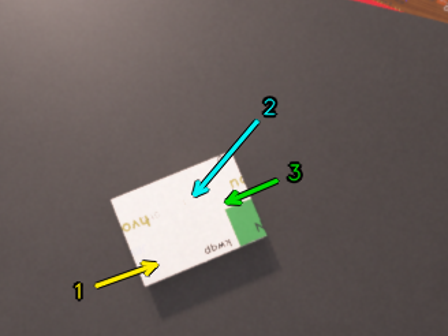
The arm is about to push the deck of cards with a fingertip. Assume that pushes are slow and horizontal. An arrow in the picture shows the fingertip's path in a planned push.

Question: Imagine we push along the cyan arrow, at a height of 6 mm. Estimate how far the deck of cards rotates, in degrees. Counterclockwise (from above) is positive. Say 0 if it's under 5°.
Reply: 7
